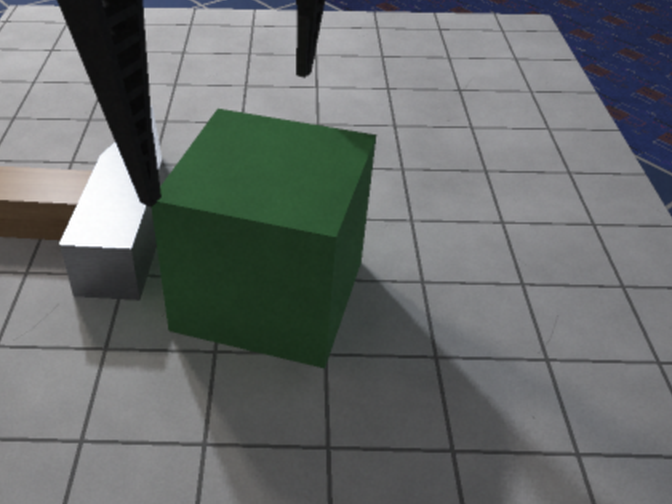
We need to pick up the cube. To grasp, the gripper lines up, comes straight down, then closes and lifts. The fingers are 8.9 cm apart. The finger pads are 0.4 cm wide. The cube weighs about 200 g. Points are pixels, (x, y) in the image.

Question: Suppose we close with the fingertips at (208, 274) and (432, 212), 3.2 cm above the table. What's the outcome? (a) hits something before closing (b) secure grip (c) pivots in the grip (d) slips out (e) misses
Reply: a
